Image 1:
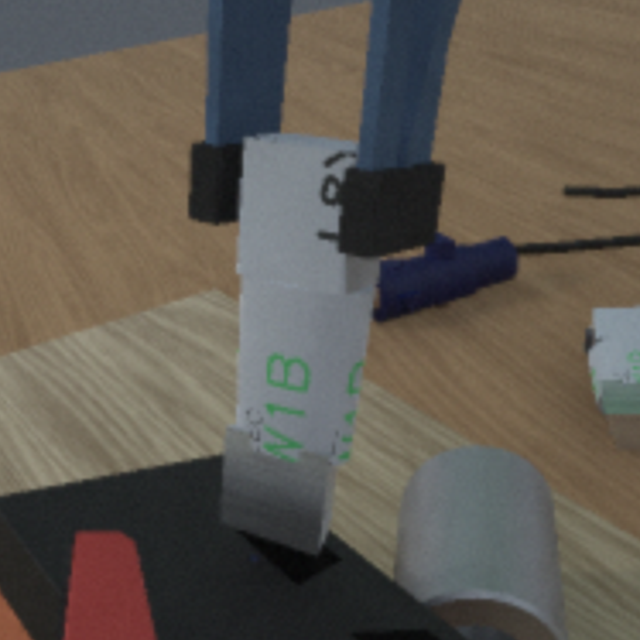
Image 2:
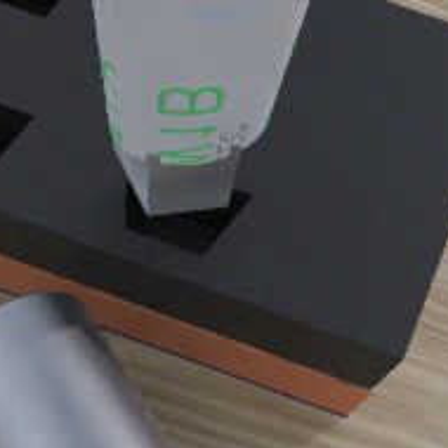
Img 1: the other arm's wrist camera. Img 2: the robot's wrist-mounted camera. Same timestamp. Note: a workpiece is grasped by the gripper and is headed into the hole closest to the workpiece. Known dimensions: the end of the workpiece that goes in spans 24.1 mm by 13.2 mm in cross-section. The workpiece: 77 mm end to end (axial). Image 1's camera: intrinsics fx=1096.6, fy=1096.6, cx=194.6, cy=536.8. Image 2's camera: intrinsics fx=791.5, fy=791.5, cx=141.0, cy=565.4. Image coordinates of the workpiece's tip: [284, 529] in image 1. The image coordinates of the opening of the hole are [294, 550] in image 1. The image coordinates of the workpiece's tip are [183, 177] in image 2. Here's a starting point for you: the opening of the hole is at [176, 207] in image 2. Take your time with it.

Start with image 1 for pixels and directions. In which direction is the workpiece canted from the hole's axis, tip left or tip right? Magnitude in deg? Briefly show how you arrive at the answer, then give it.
Tip at [284, 529]
50 mm back along its center line: [305, 294]
If it were straight, that would be at [302, 296]
The difference has a component of 2.8 px right
At about 5.29 px/mm, that's 2.8 / 5.29 = 0.5 mm
Its rear end leans asin(0.5 / 50) = 1° that way, so its tip points left
Answer: 1 degree left
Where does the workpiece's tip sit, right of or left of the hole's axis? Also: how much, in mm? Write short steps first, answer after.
Tip at [284, 529], hole at [294, 550]
Gap along the axis ≈ 5.8 mm
Pushed straight in, it lands at [282, 552]
Its miss has a component of 11.3 px left
Scale that way ≈ 4.68 px/mm
Offset = 11.3 / 4.68 = 2.4 mm
Answer: 2.4 mm left
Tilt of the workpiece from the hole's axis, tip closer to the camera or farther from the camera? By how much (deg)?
2 degrees closer
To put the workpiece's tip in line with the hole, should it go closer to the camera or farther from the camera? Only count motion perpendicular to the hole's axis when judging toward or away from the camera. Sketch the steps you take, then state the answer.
Image 1: tip at [284, 529], hole at [294, 550]
Image 2: tip at [183, 177], hole at [176, 207]
Let g be the gap along the axis, d the offset away from image 1's camera, and s the offset to the right in image 1
s ≈ -2.4 mm
In image 1 it looks 4.2 mm out along the axis: 0.87 g + 0.49 d = 4.2
In image 2 it looks 5.1 mm out along the axis: 0.45 g - 0.69 d - 0.57 s = 5.1
Solving: g = 5.8 mm, d = -1.7 mm
Answer: Farther
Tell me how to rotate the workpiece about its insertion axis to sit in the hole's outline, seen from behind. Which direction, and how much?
Clockwise, 27 degrees
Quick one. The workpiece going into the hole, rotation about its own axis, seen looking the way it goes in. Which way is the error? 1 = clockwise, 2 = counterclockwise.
2
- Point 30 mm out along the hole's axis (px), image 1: [304, 420]
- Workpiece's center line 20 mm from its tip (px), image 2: [190, 114]
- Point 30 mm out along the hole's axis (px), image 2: [183, 111]
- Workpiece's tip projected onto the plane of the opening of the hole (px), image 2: [182, 193]
